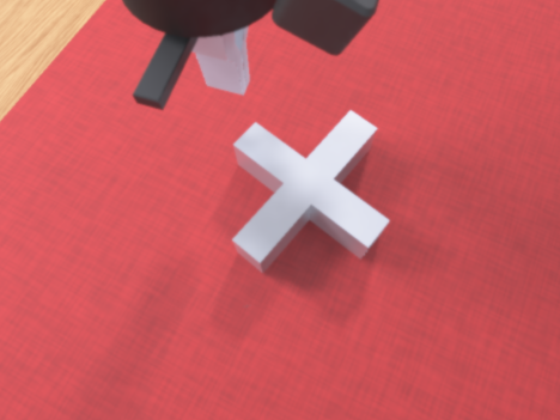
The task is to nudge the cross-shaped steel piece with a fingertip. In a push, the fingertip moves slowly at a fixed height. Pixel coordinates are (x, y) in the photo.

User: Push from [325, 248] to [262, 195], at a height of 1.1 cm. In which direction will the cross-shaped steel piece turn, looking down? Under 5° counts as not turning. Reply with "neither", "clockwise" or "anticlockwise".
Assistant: clockwise
